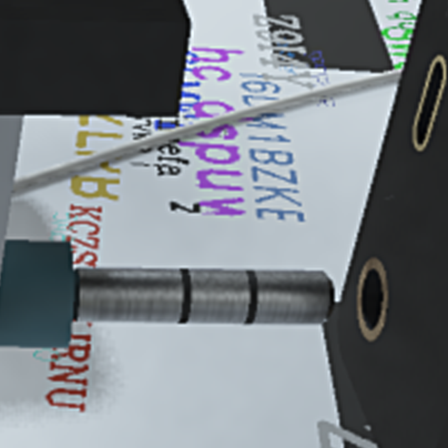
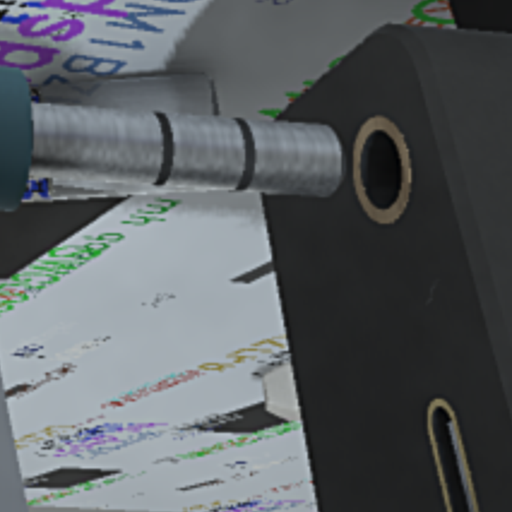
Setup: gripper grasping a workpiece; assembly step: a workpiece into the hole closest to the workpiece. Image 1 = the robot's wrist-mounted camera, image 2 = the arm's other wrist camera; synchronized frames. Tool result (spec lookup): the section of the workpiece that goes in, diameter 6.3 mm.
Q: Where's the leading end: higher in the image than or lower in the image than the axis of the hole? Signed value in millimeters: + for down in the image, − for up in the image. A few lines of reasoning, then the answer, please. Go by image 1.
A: Leading end at (328,297), hole at (372,299)
Gap along the axis ≈ 4.8 mm
Pushed straight in, it lands at (370,298)
Its miss has a component of 0.8 px up in the image
Scale that way ≈ 8.72 px/mm
Offset = 0.8 / 8.72 = 0.1 mm
Answer: -0.1
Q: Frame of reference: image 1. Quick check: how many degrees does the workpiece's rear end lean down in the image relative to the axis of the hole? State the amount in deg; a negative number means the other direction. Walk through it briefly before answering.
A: Leading end at (328,297)
30 mm back along its center line: (68,294)
If it were straight, that would be at (68,294)
The difference has a component of 0.0 px down in the image
At about 8.76 px/mm, that's 0.0 / 8.76 = 0.0 mm
Its rear end leans asin(0.0 / 30) = 0° that way
Answer: 0
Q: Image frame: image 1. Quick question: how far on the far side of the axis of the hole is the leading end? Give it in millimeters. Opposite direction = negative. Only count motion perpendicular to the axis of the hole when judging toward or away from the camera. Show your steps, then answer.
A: Image 1: leading end at (328,297), hole at (372,299)
Image 2: leading end at (333,161), hole at (380,169)
Let g be the gap along the axis, d the offset away from image 1's camera, and s the offset downward in image 1
s ≈ -0.1 mm
In image 1 it looks 4.8 mm out along the axis: 0.94 g + 0.34 d = 4.8
In image 2 it looks -0.4 mm across the axis (down is positive): -0.84 d - 0.55 s = -0.4
Solving: g = 4.9 mm, d = 0.5 mm
Answer: +0.5
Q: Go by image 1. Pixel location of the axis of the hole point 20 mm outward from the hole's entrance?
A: (198,297)
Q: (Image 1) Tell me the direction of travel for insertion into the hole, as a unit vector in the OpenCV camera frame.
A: [1.00, 0.01, 0.03]
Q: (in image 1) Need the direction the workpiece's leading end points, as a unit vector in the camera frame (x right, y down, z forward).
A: [1.00, 0.01, 0.03]
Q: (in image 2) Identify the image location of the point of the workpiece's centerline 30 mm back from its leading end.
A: (13,138)
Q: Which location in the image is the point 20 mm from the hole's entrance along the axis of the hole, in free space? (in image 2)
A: (172,154)
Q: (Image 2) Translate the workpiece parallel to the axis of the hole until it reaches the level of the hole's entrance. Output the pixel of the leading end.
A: (383,164)
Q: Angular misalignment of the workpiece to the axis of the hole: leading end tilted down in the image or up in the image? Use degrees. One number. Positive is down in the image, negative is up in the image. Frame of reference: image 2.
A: 0
